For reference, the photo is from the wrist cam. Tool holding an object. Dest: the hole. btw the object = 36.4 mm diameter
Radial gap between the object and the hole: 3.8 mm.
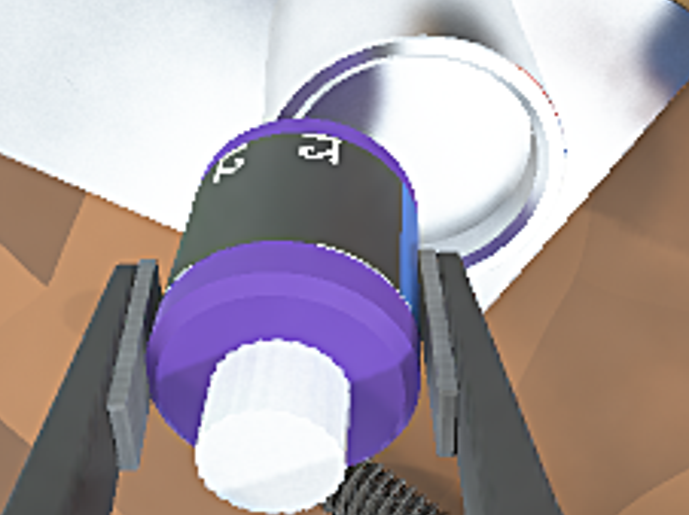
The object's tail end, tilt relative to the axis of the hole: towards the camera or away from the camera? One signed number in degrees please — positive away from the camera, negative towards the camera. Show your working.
Leading end at (308,208)
50 mm back along its center line: (274,435)
If it were straight, that would be at (311,443)
The difference has a component of 10.1 px towards the camera
At about 5.51 px/mm, that's 10.1 / 5.51 = 1.8 mm
Its tail end leans asin(1.8 / 50) = 2° that way, so its leading end points away from the camera
Final answer: -2
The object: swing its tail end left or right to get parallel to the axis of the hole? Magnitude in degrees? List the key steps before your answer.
Leading end at (308,208)
50 mm back along its center line: (274,435)
If it were straight, that would be at (311,443)
The difference has a component of 35.3 px left
At about 8.04 px/mm, that's 35.3 / 8.04 = 4.4 mm
Its tail end leans asin(4.4 / 50) = 5° that way, so its leading end points right
Final answer: right, 5°
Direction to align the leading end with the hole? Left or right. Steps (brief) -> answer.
Leading end at (308,208), hole at (413,175)
Gap along the axis ≈ 8.9 mm
Pushed straight in, it lands at (307,178)
Its miss has a component of 105.9 px left
Scale that way ≈ 5.8 px/mm
Offset = 105.9 / 5.8 = 18.3 mm
Final answer: right
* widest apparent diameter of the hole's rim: 254 px
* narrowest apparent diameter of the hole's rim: 208 px
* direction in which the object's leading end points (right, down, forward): [0.04, -0.54, 0.84]
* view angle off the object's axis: 35°
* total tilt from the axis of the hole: 5°
